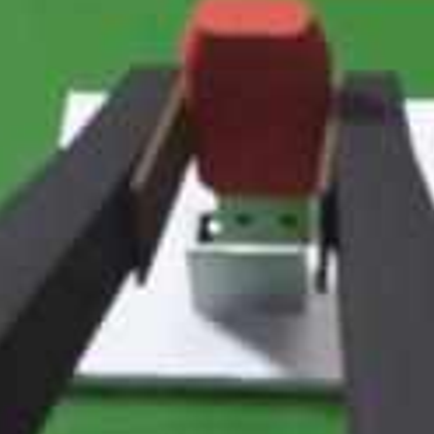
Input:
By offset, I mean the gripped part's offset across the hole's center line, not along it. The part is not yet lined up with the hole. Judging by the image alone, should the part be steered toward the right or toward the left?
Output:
Toward the left
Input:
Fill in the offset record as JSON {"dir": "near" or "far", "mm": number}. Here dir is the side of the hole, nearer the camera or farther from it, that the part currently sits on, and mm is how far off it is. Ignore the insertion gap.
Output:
{"dir": "near", "mm": 4.3}
